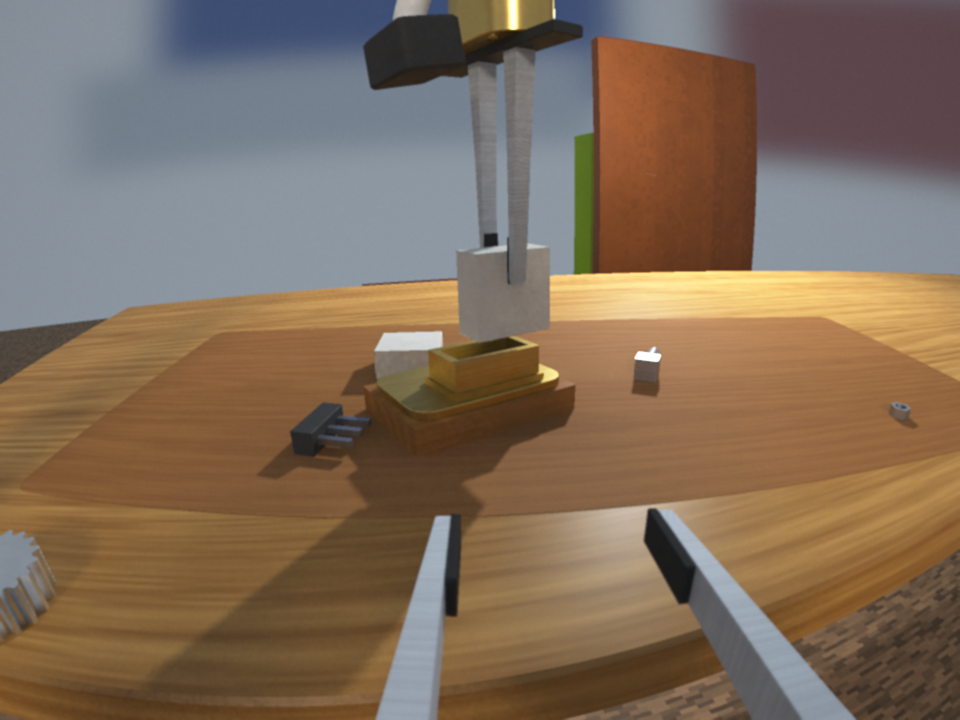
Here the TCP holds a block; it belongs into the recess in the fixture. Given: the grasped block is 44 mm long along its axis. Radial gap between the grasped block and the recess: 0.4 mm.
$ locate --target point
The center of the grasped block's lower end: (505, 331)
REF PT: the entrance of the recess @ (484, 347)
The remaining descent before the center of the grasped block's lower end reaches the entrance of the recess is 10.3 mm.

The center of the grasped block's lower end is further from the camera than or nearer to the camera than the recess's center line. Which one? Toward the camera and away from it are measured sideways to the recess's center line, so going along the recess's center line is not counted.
nearer

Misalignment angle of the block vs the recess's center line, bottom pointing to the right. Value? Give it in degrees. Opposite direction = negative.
1

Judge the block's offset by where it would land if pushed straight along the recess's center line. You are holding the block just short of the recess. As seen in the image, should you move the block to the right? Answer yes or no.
No

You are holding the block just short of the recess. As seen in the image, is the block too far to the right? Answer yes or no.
Yes

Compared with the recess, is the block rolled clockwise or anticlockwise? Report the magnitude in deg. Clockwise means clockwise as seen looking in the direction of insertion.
2 degrees clockwise

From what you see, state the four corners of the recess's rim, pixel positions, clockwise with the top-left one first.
(438, 350), (506, 336), (528, 344), (458, 360)

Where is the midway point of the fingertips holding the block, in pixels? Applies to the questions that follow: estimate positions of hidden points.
(502, 280)

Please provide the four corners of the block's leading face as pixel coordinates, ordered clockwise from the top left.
(460, 334), (527, 321), (548, 328), (479, 343)

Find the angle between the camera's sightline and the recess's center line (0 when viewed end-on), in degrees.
73

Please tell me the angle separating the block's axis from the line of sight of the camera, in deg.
74

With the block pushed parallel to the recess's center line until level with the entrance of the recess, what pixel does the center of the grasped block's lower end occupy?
(505, 350)

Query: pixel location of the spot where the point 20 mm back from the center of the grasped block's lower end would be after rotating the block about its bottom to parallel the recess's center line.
(504, 294)
